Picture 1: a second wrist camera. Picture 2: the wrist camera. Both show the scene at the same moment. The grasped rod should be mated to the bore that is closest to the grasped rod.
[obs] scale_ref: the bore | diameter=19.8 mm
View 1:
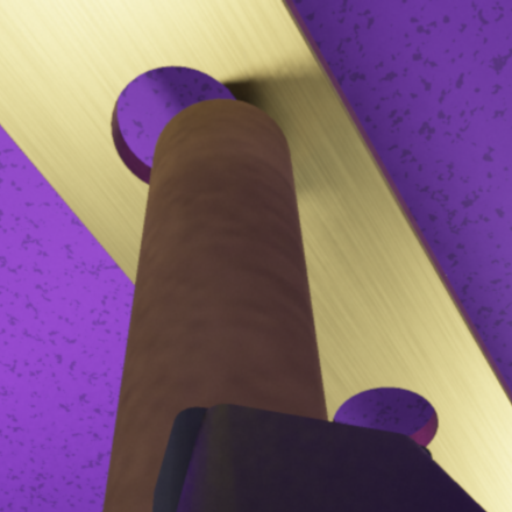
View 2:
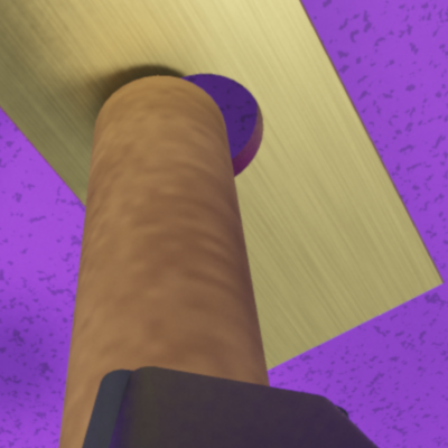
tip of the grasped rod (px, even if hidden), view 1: [222, 158]
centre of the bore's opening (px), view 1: [178, 133]
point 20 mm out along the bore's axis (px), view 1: [159, 200]
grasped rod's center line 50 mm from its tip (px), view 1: [222, 397]
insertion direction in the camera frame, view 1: [0.07, -0.63, 0.77]
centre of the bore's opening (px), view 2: [200, 134]
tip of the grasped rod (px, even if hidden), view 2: [160, 133]
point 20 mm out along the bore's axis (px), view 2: [219, 204]
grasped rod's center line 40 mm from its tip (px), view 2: [164, 301]
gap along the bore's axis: 3.3 mm
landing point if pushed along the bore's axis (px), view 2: [158, 123]
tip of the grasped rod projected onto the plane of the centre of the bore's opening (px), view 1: [223, 148]
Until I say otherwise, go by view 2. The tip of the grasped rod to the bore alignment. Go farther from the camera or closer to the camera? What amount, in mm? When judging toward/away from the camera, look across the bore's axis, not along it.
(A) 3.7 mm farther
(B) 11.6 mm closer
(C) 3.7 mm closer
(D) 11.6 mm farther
A
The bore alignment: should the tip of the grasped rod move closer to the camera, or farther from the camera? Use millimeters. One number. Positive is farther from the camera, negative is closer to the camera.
3.7
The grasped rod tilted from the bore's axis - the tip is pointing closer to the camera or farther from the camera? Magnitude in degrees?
farther, 1.6°
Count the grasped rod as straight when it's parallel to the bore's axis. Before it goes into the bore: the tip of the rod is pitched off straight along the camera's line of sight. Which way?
Away from the lens
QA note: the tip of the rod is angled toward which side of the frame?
Right
